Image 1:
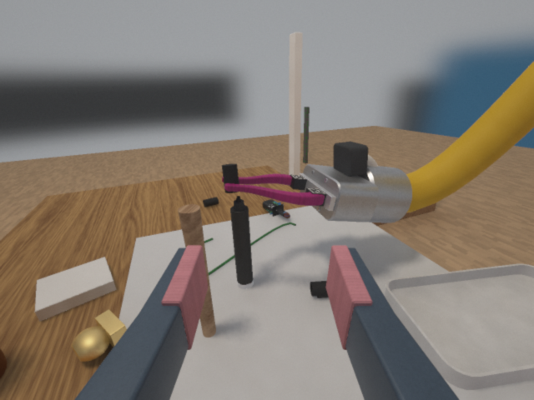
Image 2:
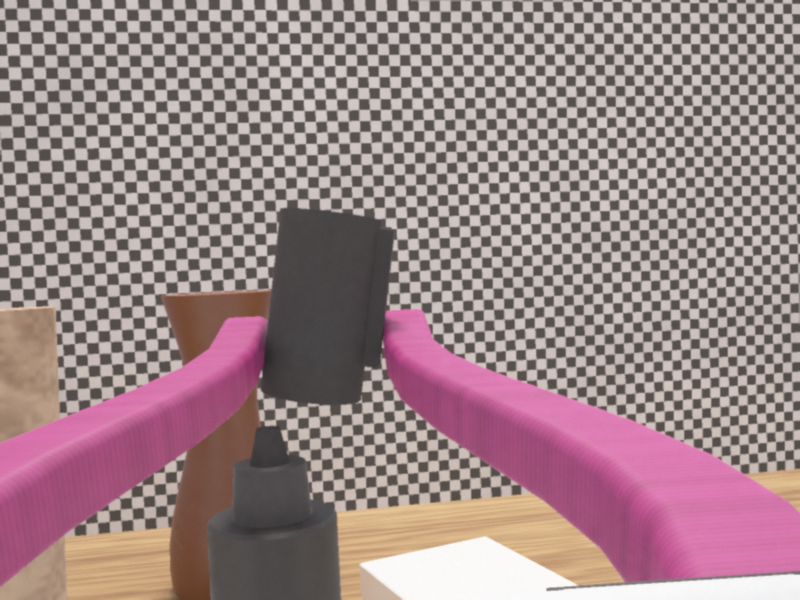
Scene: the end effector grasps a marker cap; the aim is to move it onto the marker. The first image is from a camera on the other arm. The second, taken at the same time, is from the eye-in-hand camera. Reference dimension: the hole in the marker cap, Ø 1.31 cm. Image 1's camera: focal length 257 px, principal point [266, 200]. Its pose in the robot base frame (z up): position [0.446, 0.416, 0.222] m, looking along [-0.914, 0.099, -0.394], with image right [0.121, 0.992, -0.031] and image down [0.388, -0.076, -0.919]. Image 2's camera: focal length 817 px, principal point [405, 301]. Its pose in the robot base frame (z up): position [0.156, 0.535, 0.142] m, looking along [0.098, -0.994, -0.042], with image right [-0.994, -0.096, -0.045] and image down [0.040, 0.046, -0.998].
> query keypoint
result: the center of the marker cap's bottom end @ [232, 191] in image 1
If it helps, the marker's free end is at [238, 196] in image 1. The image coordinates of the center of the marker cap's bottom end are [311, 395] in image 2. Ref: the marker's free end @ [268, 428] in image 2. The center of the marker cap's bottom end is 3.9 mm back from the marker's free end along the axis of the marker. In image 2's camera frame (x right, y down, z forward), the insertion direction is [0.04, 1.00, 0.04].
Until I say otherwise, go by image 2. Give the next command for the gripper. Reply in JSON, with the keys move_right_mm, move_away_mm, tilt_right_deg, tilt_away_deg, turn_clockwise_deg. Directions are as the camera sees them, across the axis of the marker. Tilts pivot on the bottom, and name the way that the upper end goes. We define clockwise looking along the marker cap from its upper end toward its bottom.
{"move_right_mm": -6.9, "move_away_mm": -4.3, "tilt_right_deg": -9, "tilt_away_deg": 0, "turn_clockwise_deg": 0}
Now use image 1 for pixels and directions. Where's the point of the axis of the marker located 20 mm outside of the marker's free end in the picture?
[236, 178]
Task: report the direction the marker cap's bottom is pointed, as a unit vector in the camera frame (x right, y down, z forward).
[0.08, 0.96, 0.25]
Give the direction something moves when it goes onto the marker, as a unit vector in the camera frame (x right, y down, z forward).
[0.03, 0.92, 0.39]
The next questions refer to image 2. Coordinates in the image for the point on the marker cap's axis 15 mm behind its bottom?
[321, 303]
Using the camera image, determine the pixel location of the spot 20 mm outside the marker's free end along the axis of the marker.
[261, 298]
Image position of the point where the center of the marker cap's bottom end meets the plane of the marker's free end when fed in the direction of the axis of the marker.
[312, 419]
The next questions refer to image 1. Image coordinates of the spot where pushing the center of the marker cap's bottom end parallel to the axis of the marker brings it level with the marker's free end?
[232, 194]
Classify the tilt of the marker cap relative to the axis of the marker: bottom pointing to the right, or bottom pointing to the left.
Right
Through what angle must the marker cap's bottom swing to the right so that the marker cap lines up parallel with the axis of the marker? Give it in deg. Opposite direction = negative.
-2
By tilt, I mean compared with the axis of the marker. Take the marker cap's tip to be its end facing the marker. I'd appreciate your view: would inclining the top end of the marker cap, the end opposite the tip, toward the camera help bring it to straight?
Yes
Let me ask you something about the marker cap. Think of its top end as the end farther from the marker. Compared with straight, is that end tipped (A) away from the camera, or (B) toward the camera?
A
